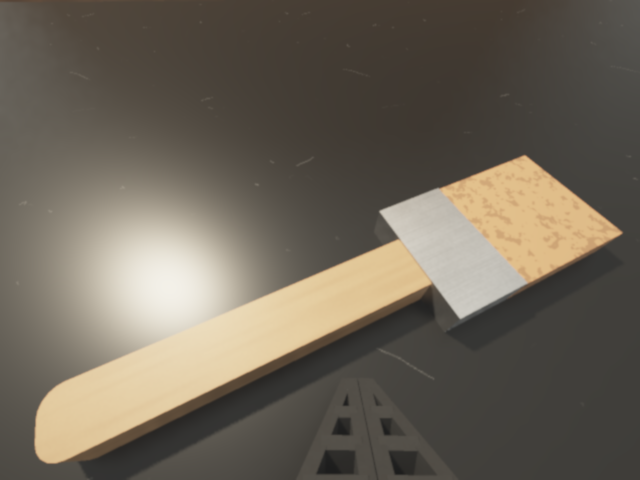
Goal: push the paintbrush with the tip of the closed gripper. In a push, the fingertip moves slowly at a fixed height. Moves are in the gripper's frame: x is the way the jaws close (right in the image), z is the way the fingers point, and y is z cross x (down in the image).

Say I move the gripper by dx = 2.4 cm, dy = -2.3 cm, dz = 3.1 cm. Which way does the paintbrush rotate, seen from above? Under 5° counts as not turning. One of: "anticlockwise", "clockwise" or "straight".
straight
